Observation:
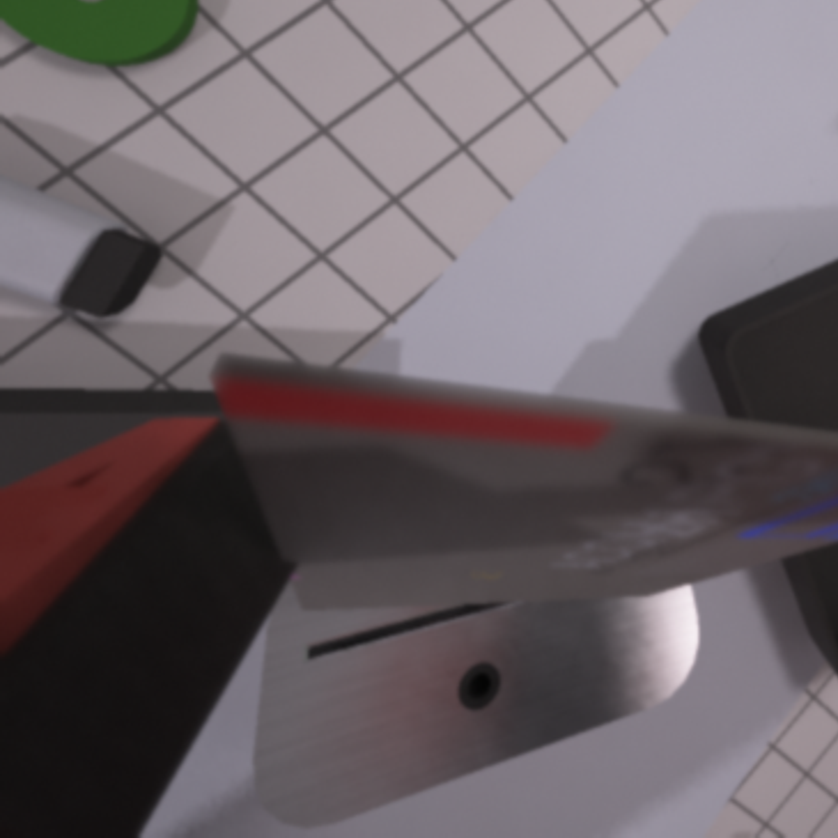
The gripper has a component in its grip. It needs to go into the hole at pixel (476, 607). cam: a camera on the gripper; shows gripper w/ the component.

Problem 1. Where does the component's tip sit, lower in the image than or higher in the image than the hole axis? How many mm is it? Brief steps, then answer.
Leading end at (500, 599), hole at (476, 607)
Gap along the axis ≈ 20.5 mm
Pushed straight in, it lands at (510, 601)
Its miss has a component of 5.5 px toward the top of the picture
Scale that way ≈ 5.96 px/mm
Offset = 5.5 / 5.96 = 0.9 mm
=> higher, 0.9 mm
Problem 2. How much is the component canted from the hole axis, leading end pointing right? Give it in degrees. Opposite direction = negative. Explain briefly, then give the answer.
Leading end at (500, 599)
50 mm back along its center line: (601, 545)
If it were straight, that would be at (443, 589)
The difference has a component of 147.6 px right
At about 10.68 px/mm, that's 147.6 / 10.68 = 13.8 mm
Its tail end leans asin(13.8 / 50) = 16° that way, so its leading end points left
=> -16
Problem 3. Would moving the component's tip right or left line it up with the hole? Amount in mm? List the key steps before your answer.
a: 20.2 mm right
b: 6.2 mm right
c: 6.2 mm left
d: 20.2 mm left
Leading end at (500, 599), hole at (476, 607)
Gap along the axis ≈ 20.5 mm
Pushed straight in, it lands at (510, 601)
Its miss has a component of 33.4 px right
Scale that way ≈ 5.38 px/mm
Offset = 33.4 / 5.38 = 6.2 mm
=> c
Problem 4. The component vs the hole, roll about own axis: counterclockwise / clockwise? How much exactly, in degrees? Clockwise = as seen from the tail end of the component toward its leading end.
clockwise, 12°
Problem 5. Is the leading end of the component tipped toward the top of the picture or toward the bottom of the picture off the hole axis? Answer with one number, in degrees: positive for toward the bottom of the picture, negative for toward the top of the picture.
+5
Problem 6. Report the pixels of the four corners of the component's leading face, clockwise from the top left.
(316, 603), (642, 591), (642, 596), (314, 610)
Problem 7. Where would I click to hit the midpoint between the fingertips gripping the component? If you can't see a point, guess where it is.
(653, 473)
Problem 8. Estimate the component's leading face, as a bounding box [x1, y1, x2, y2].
[314, 591, 642, 610]
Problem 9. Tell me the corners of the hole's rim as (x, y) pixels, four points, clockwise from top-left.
(309, 645), (616, 563), (617, 574), (308, 659)
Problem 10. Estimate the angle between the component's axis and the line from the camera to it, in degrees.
12°
